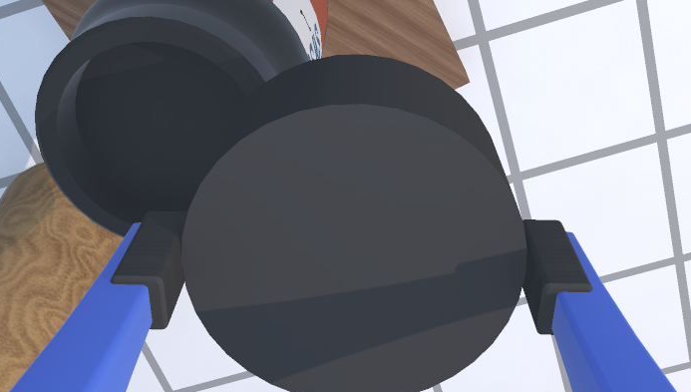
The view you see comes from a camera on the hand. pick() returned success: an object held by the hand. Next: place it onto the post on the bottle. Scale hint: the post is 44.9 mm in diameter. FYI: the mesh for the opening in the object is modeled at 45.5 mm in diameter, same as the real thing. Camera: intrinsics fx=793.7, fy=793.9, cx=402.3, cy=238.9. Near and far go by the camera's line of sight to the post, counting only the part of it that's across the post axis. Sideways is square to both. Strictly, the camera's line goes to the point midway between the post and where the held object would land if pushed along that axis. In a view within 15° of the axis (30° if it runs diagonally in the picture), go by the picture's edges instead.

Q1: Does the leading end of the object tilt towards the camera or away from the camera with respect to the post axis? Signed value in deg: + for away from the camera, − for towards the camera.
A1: 0.0

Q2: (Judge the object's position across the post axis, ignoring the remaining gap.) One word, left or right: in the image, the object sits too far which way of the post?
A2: right

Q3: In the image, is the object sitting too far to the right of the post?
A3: Yes
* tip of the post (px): (161, 142)
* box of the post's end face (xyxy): [38, 23, 279, 245]
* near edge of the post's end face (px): (187, 30)
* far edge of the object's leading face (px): (314, 311)
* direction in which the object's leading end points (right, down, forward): [-0.04, -0.48, 0.88]
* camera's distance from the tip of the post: 15.2 cm
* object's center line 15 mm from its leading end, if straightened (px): (356, 238)
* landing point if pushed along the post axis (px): (358, 168)
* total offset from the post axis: 36.0 mm
